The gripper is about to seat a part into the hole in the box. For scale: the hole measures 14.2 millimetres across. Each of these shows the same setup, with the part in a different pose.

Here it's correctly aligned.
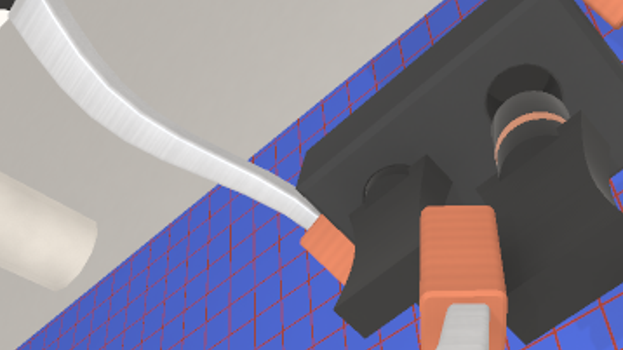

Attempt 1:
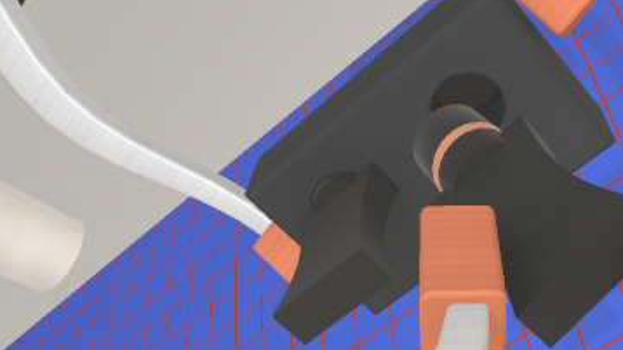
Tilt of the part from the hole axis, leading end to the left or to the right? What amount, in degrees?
Left, 20 deg
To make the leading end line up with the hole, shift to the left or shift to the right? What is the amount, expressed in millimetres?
Right, 4 mm
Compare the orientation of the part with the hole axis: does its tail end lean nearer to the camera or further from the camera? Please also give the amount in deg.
Nearer, 1 deg

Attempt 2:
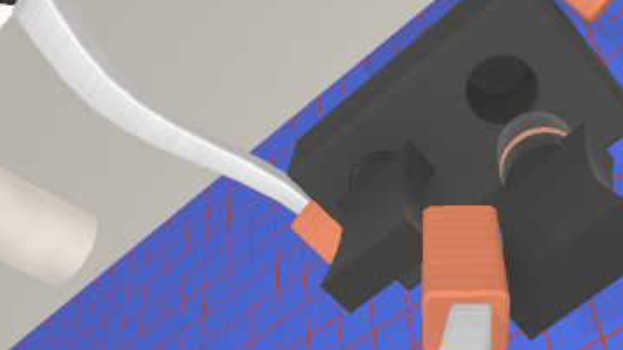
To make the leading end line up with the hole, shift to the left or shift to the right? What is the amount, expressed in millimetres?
Left, 4 mm
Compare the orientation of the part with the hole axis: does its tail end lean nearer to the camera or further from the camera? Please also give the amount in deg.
Nearer, 6 deg
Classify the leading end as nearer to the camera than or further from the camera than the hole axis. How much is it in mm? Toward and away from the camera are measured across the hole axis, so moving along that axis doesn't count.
Further, 4 mm

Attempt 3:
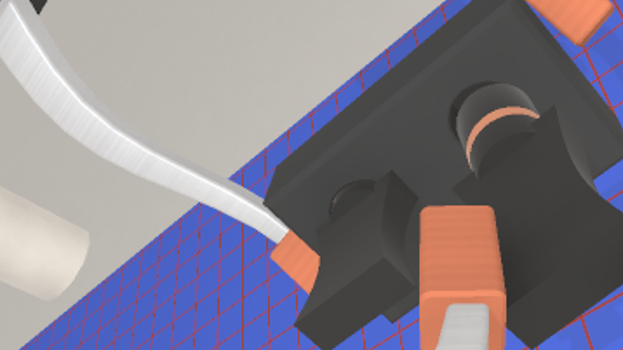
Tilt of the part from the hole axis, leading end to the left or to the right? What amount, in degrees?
Left, 8 deg
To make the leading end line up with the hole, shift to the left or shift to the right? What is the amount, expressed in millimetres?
Left, 1 mm
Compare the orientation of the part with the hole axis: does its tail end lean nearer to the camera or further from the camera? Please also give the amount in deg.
Further, 5 deg
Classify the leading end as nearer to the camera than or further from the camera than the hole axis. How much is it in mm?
Nearer, 5 mm

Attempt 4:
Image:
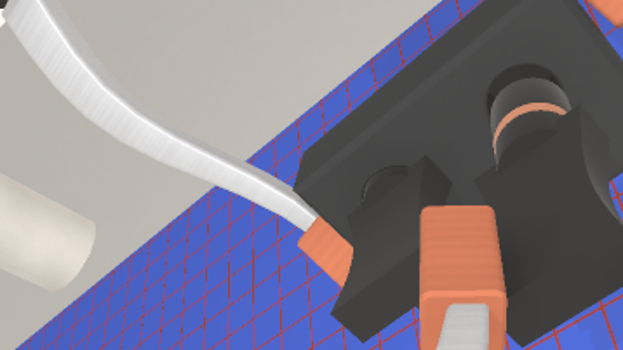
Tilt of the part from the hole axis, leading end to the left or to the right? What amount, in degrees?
Right, 1 deg
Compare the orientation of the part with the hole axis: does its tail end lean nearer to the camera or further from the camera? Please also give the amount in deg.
Further, 4 deg
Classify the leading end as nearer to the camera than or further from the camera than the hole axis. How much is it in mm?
Nearer, 2 mm

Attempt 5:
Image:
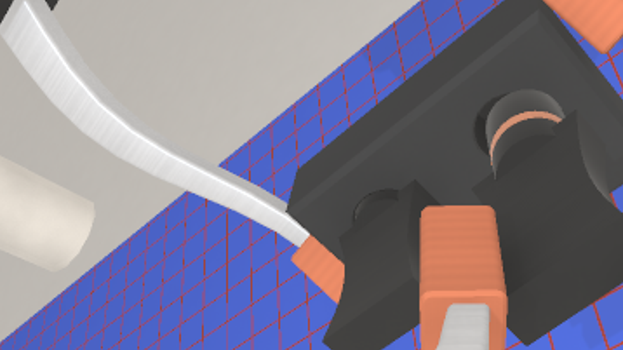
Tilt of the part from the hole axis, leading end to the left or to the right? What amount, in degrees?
Left, 2 deg
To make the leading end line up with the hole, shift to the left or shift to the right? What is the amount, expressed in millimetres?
Left, 2 mm
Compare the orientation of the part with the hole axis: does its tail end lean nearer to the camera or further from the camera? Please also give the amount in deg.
Nearer, 1 deg
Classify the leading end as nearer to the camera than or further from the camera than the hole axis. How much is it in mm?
Nearer, 5 mm

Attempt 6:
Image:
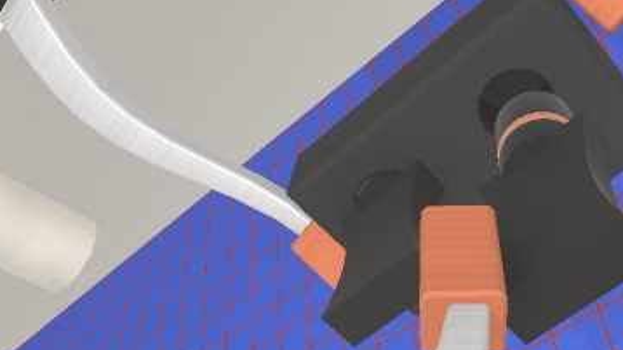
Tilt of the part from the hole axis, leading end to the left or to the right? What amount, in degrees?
0 deg
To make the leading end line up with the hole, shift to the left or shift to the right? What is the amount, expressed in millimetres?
Left, 2 mm
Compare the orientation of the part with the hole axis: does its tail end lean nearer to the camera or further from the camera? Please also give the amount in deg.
0 deg
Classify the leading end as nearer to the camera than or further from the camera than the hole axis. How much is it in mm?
Further, 1 mm
